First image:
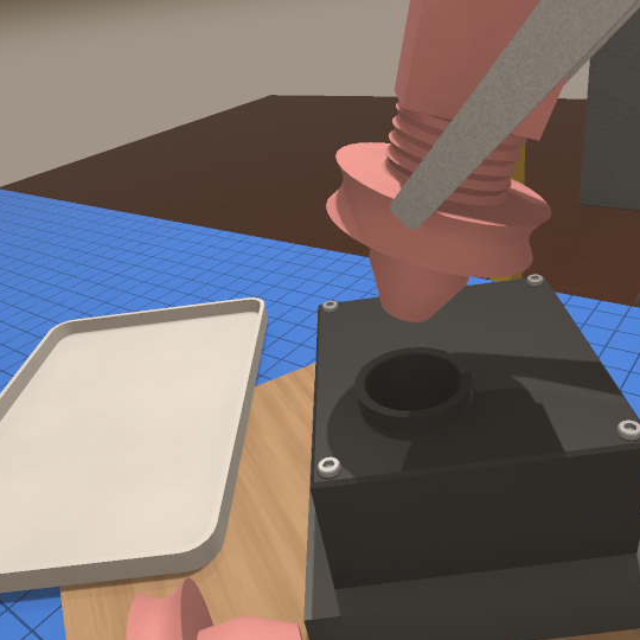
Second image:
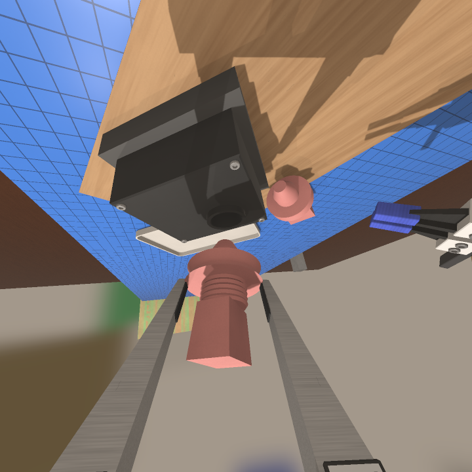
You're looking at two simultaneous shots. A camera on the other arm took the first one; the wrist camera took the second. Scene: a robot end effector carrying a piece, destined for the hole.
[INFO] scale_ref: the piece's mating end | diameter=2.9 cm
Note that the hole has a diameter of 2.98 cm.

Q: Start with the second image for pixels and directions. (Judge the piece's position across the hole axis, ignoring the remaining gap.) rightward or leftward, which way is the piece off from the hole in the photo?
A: leftward

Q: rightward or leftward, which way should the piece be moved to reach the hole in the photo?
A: rightward

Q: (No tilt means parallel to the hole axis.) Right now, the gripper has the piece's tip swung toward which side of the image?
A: Right

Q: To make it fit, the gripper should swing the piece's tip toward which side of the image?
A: Left

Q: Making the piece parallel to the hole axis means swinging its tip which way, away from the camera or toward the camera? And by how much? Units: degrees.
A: 18.7° toward
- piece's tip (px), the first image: (406, 308)
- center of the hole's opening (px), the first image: (412, 379)
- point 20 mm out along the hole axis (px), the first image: (407, 324)
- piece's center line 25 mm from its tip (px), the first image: (429, 230)
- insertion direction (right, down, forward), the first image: [0.12, 0.83, 0.55]
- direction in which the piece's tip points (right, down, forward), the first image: [-0.22, 0.82, 0.53]
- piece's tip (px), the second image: (225, 244)
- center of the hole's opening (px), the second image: (226, 220)
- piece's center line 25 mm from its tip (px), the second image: (224, 268)
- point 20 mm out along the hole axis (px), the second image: (229, 240)
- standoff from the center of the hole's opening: 23.2 mm
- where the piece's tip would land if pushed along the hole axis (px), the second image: (222, 221)
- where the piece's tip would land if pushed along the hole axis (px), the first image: (412, 372)

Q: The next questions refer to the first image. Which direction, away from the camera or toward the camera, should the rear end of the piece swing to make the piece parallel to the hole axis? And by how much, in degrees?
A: 0.7° toward
